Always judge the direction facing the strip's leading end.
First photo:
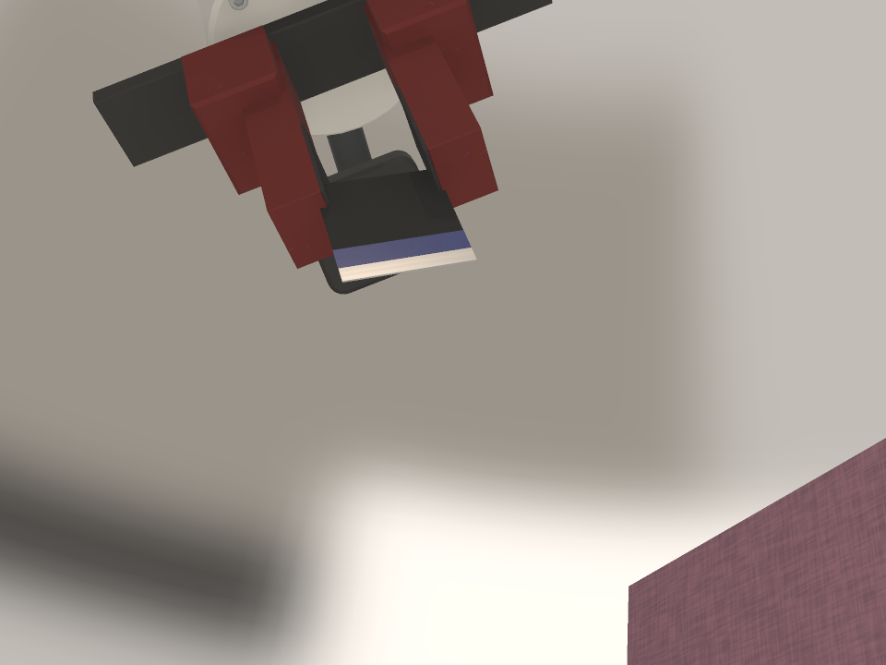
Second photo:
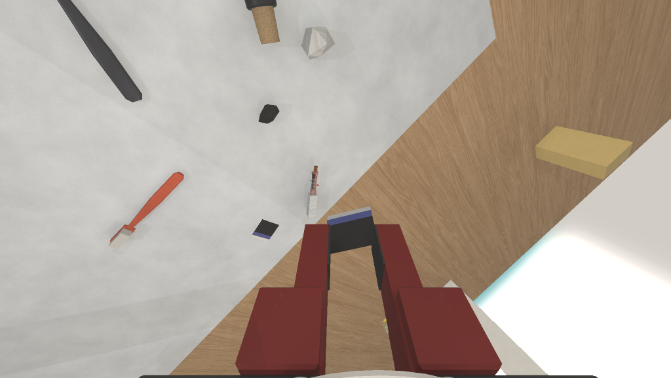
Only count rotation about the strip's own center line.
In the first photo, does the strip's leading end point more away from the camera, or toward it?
Toward
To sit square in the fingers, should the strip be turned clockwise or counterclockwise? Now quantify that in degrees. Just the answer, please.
17° counterclockwise
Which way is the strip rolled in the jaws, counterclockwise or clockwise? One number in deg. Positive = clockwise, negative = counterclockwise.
17
